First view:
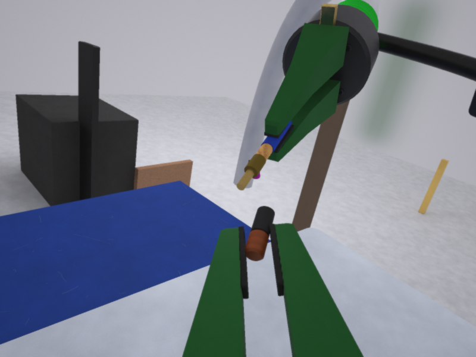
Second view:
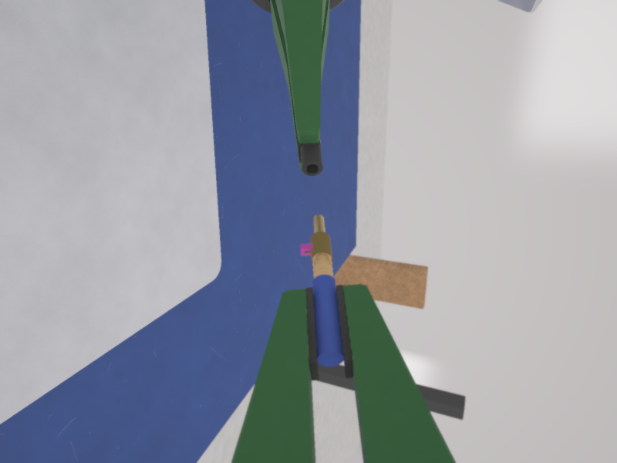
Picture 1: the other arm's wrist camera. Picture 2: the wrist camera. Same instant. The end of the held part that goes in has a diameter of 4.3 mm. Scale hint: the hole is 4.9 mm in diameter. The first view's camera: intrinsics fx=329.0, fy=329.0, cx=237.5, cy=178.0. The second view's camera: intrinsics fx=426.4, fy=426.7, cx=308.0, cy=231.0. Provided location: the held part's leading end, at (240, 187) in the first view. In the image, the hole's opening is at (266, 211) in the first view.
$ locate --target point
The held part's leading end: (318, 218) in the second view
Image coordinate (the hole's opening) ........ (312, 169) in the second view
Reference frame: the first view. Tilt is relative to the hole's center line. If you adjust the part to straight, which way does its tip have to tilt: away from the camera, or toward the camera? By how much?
Toward the camera, 3.2 degrees
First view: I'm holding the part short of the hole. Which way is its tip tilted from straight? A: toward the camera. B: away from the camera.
B
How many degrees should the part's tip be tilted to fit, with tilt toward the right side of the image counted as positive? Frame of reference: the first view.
10.3°
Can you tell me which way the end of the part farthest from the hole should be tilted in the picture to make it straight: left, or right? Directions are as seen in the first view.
Left
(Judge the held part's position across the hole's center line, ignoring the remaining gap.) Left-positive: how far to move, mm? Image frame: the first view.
-14.8 mm
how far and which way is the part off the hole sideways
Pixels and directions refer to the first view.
14.8 mm left
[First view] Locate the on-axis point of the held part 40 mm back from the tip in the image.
(271, 141)
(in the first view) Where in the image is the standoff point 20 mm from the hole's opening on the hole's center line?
(274, 182)
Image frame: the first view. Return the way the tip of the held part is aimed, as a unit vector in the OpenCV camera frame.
[-0.44, 0.61, -0.66]
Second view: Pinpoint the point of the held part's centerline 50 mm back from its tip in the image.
(327, 322)
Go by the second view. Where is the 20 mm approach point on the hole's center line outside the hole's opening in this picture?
(315, 208)
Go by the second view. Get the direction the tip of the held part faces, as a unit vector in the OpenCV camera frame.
[-0.04, -0.66, 0.75]
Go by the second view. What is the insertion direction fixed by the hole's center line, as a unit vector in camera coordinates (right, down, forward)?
[-0.04, -0.78, 0.62]
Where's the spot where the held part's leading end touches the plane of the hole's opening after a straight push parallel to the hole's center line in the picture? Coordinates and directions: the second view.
(316, 195)
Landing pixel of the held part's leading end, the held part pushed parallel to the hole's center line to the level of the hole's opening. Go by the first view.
(233, 205)
